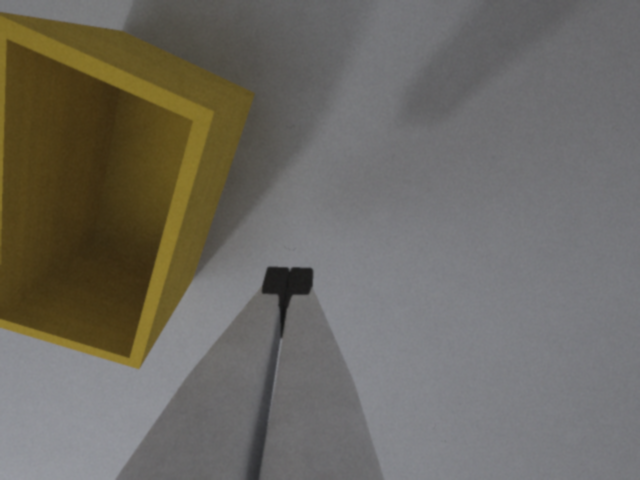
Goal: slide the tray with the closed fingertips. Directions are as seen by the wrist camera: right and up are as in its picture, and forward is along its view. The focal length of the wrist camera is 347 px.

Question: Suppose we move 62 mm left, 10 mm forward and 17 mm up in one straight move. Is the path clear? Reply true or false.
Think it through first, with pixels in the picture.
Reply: Path of the gripper's tip: [290, 281] to [128, 234]
Height above the table: 41 mm to 25 mm
After 27 mm, a finger hits the tray at [164, 280].
Answer: false

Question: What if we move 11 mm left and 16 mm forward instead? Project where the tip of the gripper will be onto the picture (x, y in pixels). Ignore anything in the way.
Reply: [265, 276]

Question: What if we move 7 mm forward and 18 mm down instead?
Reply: [291, 328]

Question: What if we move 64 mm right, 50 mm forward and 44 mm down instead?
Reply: [429, 358]

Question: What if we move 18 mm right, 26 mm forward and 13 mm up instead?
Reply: [338, 243]
